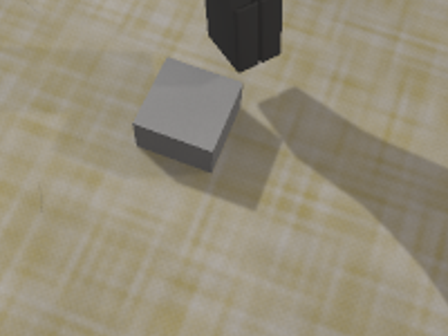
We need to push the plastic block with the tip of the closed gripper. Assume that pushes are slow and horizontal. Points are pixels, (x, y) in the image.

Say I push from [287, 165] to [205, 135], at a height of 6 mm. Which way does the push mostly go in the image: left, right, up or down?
left

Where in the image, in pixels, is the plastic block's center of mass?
[189, 114]

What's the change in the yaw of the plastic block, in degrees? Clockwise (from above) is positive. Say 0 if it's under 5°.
25
